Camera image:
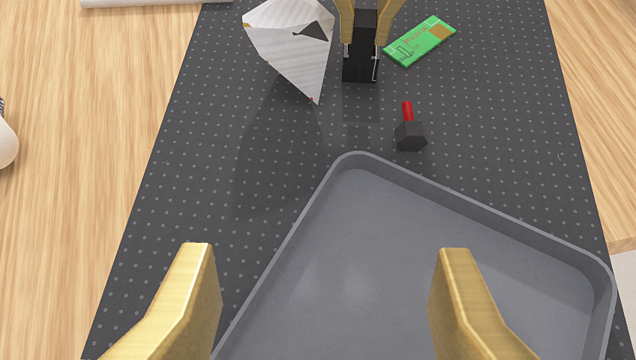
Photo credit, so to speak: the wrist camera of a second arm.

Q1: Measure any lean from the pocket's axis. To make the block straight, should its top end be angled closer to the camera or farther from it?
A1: It should be angled farther from the camera.
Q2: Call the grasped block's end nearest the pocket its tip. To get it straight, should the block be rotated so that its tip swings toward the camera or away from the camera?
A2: Toward the camera
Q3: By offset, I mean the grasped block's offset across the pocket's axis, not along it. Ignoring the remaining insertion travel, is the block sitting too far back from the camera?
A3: No.
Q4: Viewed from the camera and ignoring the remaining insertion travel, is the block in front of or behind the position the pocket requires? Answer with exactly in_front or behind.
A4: in_front
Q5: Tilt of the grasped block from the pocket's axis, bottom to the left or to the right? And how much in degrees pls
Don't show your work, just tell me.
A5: left, 1°
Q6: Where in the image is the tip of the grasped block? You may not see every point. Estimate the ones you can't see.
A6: x=358, y=60
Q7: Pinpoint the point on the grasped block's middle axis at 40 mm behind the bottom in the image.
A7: x=365, y=19
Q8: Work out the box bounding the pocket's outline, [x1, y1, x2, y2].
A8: [347, 35, 375, 56]
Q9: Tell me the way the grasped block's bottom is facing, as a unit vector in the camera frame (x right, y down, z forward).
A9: [-0.02, 0.38, 0.93]
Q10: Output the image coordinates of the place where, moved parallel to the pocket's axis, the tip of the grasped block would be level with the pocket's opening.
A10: x=358, y=62
